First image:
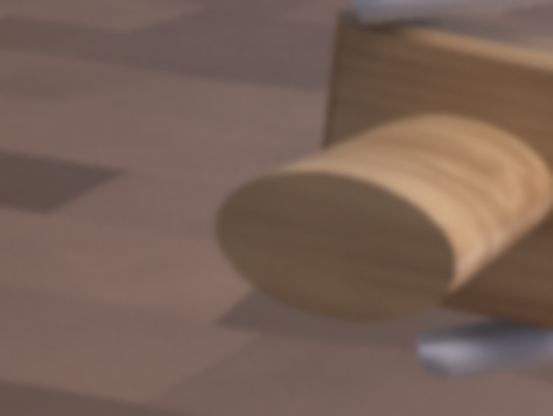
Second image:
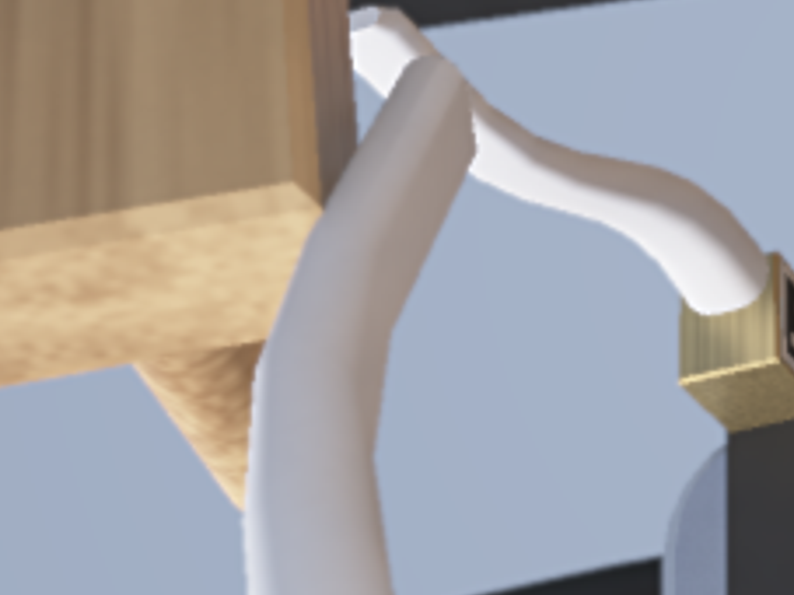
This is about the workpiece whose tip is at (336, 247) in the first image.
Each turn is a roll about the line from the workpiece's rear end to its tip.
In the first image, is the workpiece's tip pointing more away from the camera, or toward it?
toward
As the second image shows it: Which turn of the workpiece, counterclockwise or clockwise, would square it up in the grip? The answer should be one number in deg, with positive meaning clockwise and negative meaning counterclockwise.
16
